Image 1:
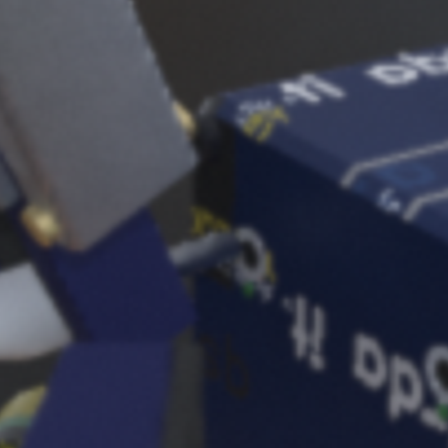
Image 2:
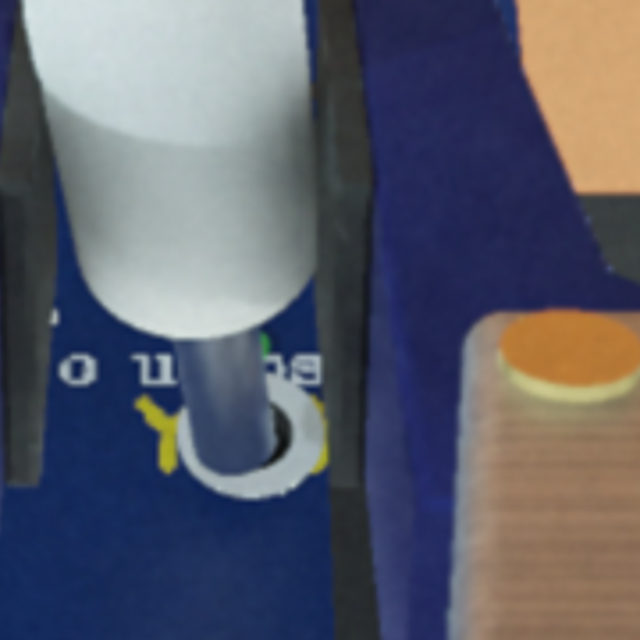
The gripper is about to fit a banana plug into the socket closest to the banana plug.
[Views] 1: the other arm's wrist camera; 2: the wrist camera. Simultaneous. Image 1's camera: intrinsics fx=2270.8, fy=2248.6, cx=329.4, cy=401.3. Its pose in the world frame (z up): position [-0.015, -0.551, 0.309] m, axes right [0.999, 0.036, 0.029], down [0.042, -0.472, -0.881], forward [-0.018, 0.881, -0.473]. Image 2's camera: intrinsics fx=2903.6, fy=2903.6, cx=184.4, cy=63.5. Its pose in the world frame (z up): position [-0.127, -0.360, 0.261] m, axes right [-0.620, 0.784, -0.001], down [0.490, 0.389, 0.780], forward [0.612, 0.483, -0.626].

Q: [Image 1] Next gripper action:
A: Swing the banana plug's tail end 3 degrees up in the image and 5 degrees away from the camera, pivoting on its leading end. Shift the banana plug 1.9 mm down in the image and 2.0 mm away from the camera. Then push it straight in.
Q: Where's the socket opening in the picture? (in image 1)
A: (250, 255)
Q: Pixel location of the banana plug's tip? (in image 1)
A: (234, 244)
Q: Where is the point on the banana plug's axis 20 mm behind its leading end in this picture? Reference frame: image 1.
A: (110, 284)
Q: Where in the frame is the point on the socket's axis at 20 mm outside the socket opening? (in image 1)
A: (119, 290)
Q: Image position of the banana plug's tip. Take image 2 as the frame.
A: (234, 447)
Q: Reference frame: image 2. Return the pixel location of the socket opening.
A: (250, 433)
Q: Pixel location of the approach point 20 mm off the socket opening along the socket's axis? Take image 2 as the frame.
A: (258, 196)
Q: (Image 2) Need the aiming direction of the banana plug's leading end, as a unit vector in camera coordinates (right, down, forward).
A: [0.10, 0.62, 0.78]
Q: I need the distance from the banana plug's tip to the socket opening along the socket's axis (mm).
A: 3.0
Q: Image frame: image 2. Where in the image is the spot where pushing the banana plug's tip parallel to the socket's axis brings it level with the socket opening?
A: (233, 479)
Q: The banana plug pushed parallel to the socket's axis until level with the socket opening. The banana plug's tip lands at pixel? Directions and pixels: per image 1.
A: (253, 238)
